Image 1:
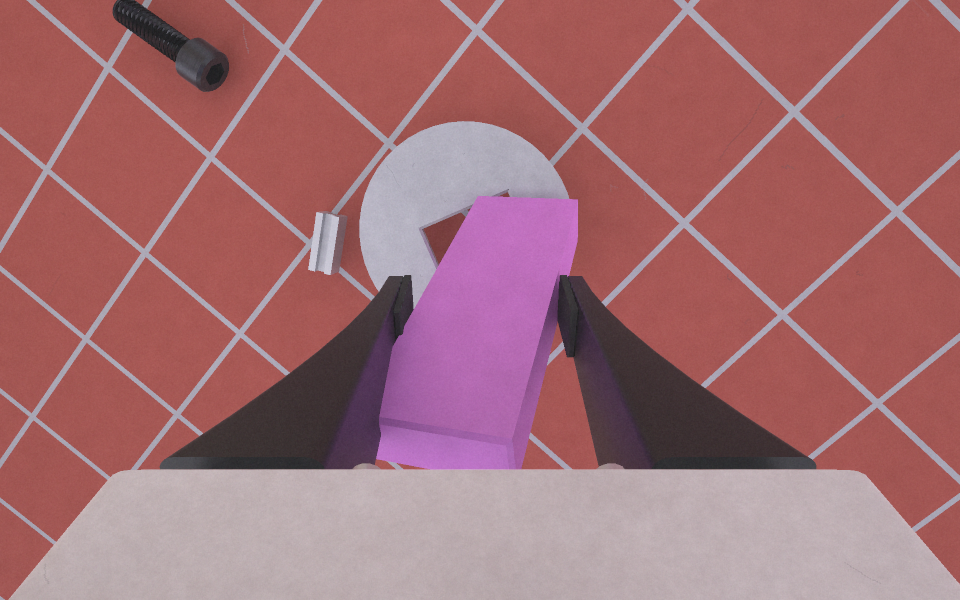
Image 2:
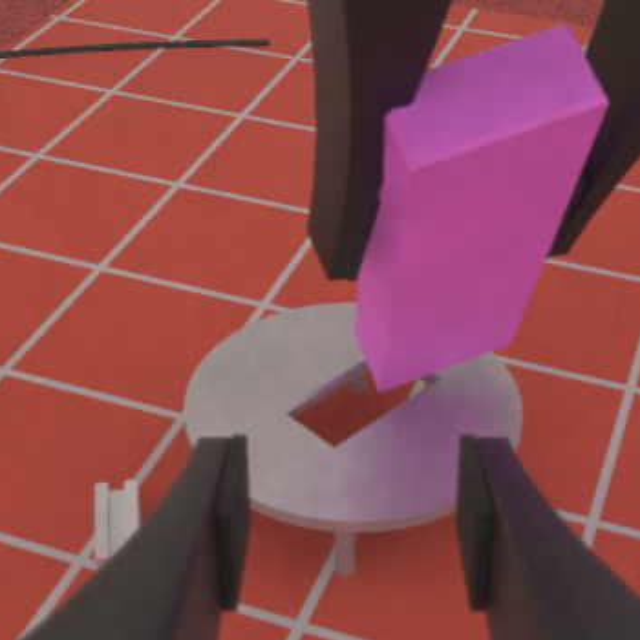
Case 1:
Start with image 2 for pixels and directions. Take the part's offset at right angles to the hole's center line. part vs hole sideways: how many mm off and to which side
17.5 mm, right
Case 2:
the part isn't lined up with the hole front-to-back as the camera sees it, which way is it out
back, away from the camera
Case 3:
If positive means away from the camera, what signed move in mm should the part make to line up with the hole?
-15.5 mm
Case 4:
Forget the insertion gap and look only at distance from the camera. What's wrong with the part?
Too far from the camera.
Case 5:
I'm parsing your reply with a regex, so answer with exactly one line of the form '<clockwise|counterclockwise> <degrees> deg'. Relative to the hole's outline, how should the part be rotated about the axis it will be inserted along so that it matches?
counterclockwise 22 deg
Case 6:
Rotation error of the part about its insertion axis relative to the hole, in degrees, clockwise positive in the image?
+22
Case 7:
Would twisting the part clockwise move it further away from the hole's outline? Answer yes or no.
Yes
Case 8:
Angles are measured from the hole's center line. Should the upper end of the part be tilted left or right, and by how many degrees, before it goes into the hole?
Left, 2 degrees
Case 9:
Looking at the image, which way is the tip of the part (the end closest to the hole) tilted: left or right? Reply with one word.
left
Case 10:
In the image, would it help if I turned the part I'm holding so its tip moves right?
Yes
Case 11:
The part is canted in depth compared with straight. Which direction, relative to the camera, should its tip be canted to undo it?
Toward the camera
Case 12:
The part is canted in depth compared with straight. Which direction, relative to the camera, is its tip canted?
Away from the camera
